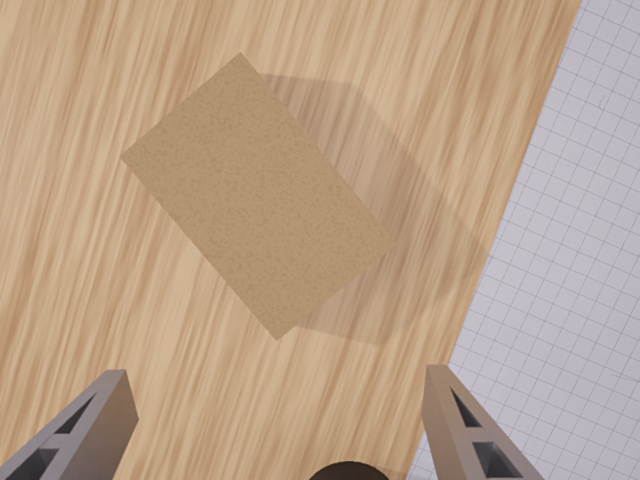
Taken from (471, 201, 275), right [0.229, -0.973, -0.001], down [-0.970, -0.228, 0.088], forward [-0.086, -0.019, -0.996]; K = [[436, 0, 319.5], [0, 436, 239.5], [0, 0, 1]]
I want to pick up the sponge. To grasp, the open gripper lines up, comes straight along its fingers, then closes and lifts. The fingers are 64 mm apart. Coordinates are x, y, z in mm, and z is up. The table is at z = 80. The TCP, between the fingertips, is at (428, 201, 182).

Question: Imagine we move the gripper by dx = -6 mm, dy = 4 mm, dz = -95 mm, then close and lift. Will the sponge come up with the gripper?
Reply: No

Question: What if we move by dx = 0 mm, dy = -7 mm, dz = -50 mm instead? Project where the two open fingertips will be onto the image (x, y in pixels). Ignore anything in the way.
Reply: (217, 334) and (409, 330)

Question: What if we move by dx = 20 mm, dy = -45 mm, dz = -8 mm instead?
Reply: (352, 341) and (622, 337)

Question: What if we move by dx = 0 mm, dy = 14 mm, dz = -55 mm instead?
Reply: (161, 315) and (346, 312)

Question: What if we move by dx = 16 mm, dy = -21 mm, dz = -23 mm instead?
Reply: (257, 318) and (493, 315)

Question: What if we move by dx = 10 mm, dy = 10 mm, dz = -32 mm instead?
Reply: (154, 305) and (374, 301)

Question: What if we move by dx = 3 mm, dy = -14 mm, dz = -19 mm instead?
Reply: (215, 365) and (459, 361)

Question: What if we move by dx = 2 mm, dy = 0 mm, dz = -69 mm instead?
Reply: (212, 310) and (382, 308)
